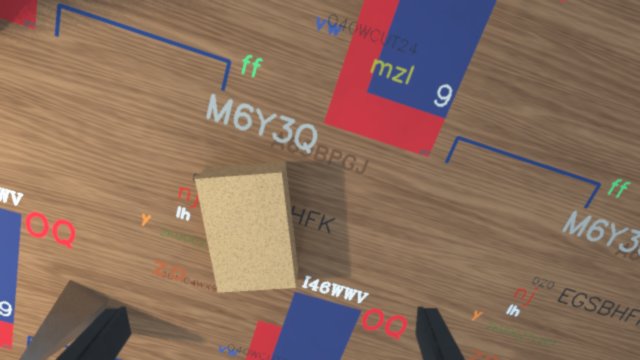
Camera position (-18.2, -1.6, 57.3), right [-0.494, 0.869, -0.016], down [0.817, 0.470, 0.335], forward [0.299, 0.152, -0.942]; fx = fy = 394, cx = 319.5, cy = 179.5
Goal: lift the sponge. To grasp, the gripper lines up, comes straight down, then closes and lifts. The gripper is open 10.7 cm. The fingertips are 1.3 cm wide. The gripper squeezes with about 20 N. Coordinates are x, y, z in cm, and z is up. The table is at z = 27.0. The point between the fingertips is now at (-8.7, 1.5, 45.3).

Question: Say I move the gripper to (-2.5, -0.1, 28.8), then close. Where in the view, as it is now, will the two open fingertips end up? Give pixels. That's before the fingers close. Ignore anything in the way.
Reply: (180, 229) and (312, 228)

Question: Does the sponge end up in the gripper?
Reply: Yes.
